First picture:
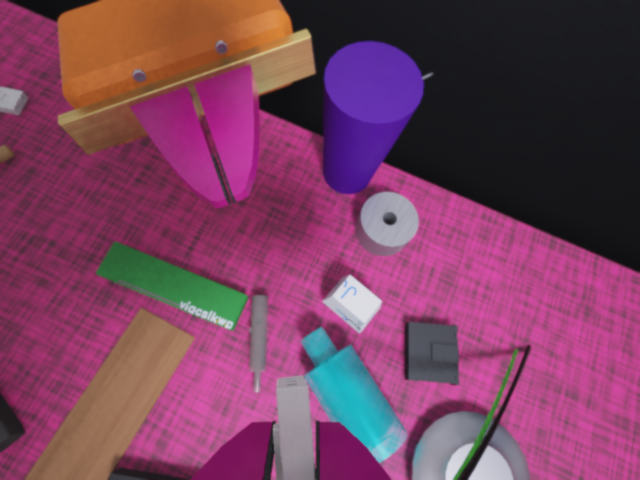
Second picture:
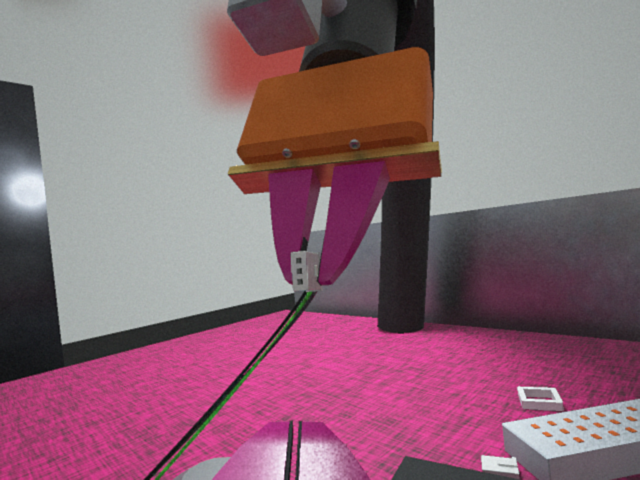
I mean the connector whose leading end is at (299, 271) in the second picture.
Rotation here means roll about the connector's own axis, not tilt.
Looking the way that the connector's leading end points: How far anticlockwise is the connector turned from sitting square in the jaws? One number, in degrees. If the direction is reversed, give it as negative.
-5
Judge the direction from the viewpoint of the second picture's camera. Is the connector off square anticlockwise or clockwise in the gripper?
Anticlockwise
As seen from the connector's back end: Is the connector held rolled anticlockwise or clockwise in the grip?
Clockwise
